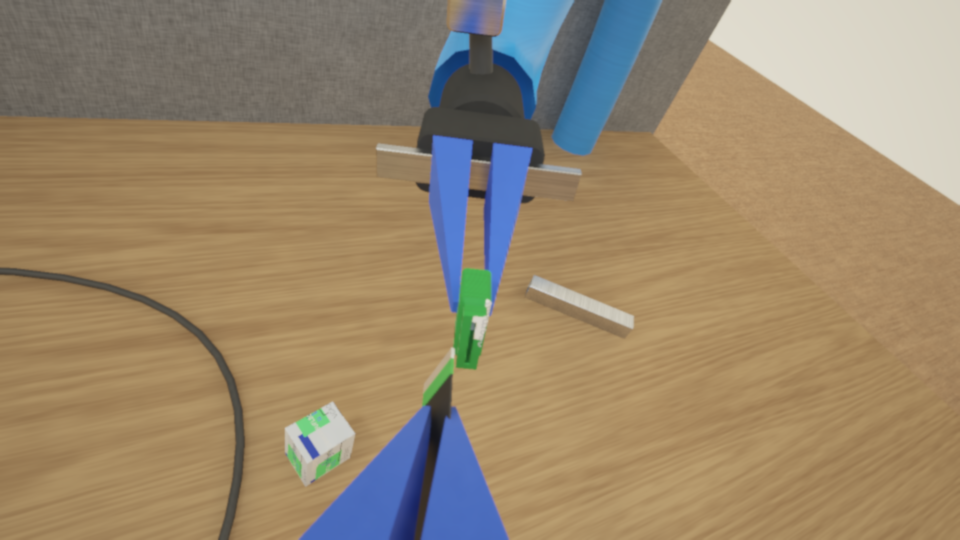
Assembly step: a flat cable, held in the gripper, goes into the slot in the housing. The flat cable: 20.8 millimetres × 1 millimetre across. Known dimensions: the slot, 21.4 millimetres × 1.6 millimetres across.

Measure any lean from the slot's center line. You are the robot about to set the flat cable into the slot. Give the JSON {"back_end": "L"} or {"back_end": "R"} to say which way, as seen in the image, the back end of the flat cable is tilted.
{"back_end": "R"}
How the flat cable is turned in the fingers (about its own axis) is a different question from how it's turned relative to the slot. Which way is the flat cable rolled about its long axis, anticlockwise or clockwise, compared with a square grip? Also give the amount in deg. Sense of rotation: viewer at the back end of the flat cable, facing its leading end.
27.8° clockwise
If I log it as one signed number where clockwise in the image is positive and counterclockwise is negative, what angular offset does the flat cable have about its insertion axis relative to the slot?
21.3°
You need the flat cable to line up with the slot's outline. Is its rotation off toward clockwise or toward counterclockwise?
It's off toward clockwise.
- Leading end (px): (438, 366)
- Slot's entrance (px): (470, 344)
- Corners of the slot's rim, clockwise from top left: (471, 322), (476, 323), (469, 363), (464, 363)
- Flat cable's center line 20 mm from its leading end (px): (435, 420)
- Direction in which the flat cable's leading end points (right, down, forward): [-0.01, -0.64, 0.77]
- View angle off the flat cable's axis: 51.4°
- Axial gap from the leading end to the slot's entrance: 10.2 mm
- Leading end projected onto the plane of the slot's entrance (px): (441, 342)
